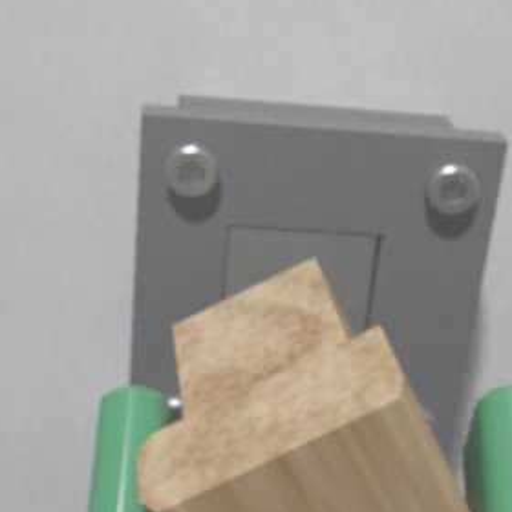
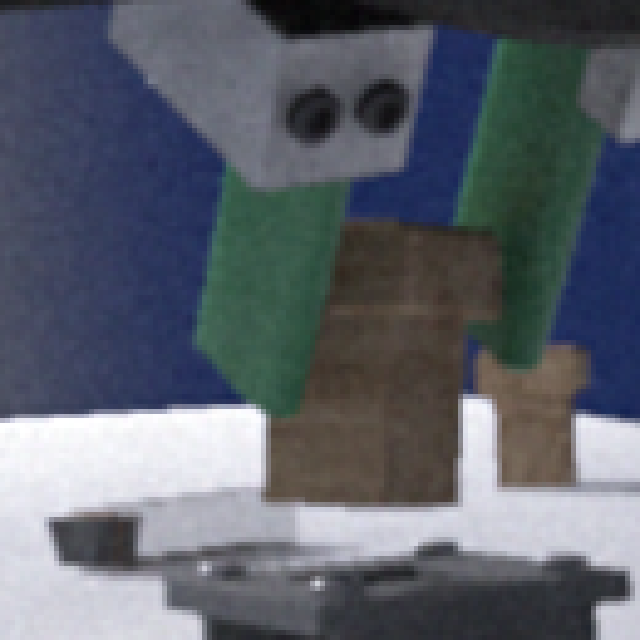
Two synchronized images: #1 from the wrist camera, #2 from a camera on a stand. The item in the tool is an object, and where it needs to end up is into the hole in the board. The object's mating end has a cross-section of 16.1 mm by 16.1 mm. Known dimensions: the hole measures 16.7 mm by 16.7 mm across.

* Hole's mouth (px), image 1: [299, 301]
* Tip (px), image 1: [276, 351]
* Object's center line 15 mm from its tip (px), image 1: [299, 432]
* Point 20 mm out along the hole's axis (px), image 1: [314, 395]
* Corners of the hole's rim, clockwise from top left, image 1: [230, 228], [382, 237], [363, 369], [219, 362]
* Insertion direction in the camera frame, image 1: [-0.09, -0.42, 0.90]
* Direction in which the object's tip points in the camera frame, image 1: [-0.18, -0.43, 0.88]
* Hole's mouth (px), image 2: [381, 575]
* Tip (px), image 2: [361, 505]
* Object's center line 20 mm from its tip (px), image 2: [366, 325]
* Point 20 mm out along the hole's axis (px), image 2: [370, 399]
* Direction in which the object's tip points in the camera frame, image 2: [-0.03, 0.99, 0.12]
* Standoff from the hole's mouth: 8.3 mm
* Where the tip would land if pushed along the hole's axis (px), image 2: [366, 578]
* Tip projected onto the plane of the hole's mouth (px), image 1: [272, 314]
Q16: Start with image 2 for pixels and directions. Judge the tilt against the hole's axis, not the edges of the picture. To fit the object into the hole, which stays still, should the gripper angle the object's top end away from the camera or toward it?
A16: Angle the top end 2 degrees toward the camera.
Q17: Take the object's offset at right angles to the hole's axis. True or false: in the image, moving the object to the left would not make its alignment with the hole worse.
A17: False
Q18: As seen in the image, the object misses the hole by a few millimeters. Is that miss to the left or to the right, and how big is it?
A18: To the left, 1.7 mm
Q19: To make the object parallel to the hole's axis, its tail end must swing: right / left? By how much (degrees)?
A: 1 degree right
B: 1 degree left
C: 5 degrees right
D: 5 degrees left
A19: D
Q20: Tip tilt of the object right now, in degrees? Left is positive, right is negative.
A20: +5°
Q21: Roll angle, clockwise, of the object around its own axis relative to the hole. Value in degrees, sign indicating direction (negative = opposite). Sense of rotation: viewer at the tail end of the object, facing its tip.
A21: -30
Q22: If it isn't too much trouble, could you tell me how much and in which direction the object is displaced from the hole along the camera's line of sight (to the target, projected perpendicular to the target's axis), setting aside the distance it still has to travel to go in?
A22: 2.9 mm toward the camera
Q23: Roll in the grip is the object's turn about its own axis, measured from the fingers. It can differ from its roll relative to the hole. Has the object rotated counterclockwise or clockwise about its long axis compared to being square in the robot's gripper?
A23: Counterclockwise
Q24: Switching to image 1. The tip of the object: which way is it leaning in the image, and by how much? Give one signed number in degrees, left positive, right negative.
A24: 5°
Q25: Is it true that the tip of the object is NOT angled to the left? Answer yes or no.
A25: no
